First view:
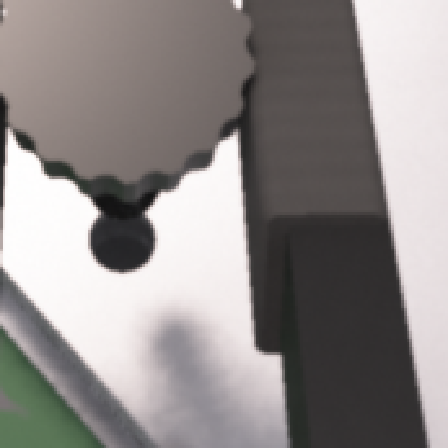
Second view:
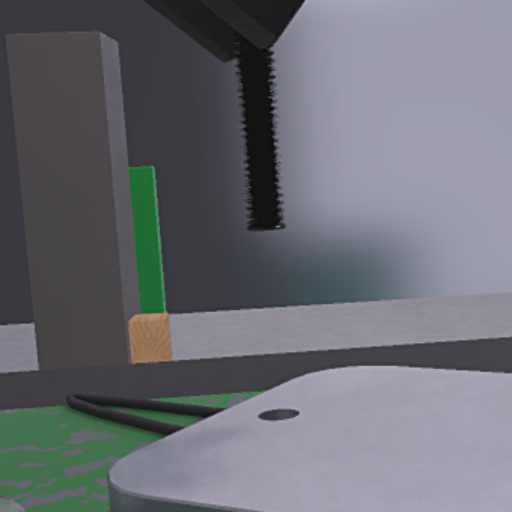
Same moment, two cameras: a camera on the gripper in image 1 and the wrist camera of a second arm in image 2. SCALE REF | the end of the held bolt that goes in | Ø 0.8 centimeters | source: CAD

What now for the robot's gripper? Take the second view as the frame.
It's lined up and straight, so guide it straight in.
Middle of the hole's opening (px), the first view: (122, 239)
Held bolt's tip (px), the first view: (123, 182)
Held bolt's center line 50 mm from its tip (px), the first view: (121, 61)
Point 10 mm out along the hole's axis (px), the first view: (122, 226)
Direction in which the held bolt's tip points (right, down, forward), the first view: [0.00, 0.16, 0.99]
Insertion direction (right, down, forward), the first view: [0.00, 0.16, 0.99]
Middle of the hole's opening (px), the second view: (278, 414)
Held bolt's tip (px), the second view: (266, 229)
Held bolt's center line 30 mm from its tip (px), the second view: (255, 72)
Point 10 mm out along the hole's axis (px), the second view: (275, 365)
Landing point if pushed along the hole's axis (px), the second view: (278, 414)
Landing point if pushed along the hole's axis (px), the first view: (122, 239)
